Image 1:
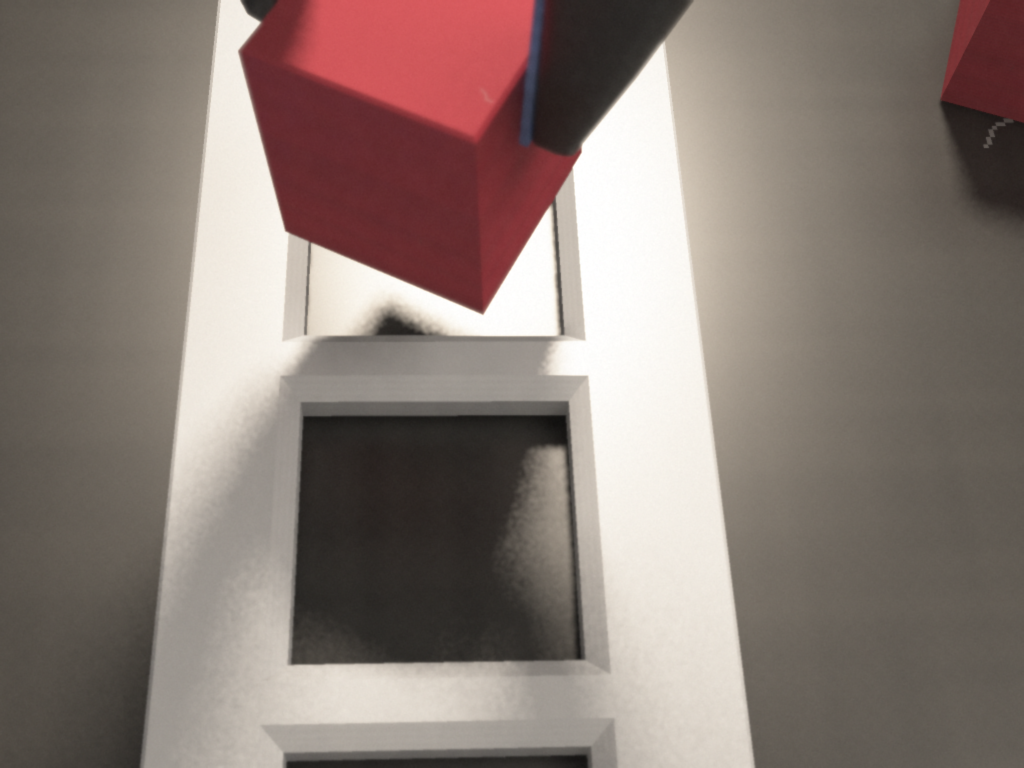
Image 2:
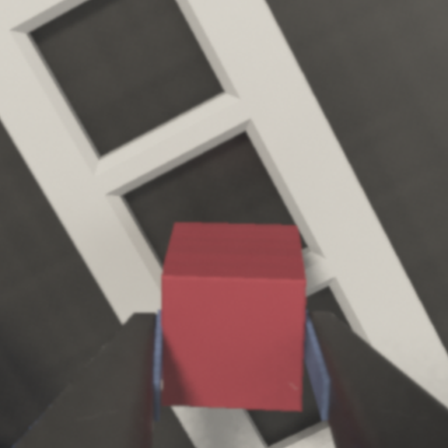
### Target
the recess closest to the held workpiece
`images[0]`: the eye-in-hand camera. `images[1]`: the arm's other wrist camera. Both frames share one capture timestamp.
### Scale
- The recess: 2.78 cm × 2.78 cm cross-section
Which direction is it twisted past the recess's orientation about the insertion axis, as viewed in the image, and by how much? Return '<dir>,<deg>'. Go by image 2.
clockwise,29

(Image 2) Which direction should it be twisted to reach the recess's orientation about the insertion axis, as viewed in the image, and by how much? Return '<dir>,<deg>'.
counterclockwise,29

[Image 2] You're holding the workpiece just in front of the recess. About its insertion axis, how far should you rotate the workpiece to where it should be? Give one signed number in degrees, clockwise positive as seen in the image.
-29°

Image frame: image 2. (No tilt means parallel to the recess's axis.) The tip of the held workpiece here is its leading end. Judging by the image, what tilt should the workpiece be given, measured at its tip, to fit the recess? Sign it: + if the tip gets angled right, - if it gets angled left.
-3°

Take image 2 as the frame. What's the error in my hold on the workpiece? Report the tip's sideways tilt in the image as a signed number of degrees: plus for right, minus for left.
3°

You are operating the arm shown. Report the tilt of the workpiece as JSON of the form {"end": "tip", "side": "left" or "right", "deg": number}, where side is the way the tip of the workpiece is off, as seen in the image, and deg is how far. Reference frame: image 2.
{"end": "tip", "side": "right", "deg": 3}

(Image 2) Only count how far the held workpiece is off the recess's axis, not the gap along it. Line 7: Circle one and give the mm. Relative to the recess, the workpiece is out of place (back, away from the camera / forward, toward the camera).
Back, away from the camera, 6.1 mm

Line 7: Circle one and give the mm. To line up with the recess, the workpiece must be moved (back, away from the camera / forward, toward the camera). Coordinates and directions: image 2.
Forward, toward the camera, 6.1 mm

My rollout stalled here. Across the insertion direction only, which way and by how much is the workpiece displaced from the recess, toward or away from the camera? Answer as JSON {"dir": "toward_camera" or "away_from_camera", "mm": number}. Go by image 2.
{"dir": "away_from_camera", "mm": 6.1}

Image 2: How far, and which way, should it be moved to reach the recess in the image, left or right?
2.7 mm left

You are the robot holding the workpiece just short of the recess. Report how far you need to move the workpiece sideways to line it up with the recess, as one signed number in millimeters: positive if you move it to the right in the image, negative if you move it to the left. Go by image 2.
-2.7 mm
